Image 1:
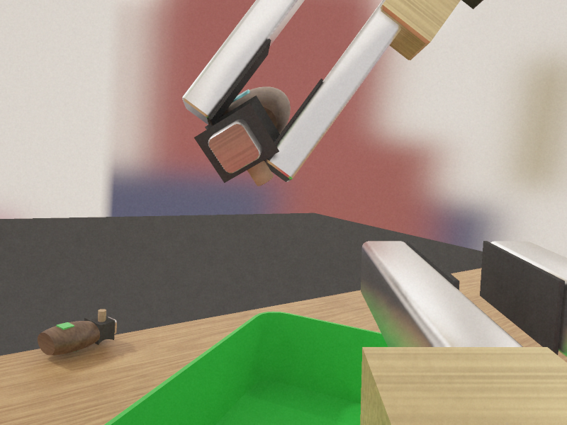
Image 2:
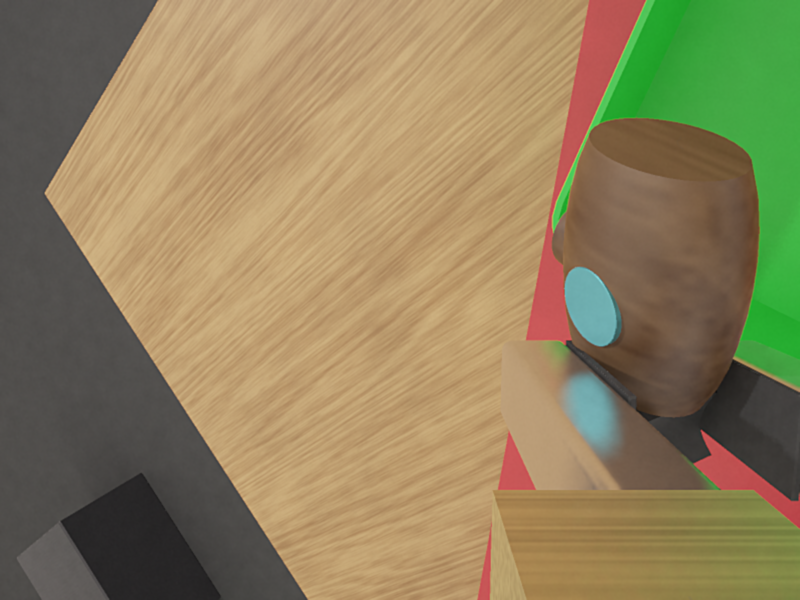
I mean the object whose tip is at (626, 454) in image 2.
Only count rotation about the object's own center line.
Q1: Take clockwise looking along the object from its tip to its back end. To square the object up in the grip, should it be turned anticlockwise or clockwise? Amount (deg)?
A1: 23.7° anticlockwise
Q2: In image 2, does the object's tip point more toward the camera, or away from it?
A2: Away
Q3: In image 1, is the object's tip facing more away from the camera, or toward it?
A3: Toward
